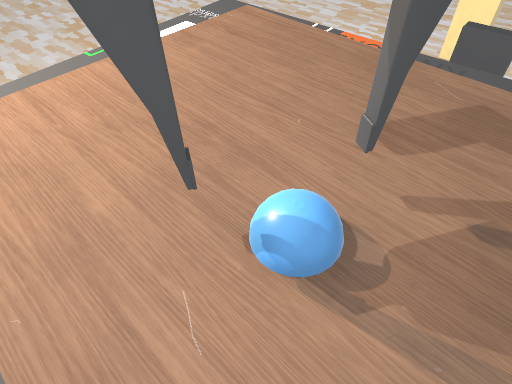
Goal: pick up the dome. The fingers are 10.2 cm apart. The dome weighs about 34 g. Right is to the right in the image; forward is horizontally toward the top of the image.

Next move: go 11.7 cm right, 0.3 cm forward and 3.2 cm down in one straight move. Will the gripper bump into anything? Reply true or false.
true
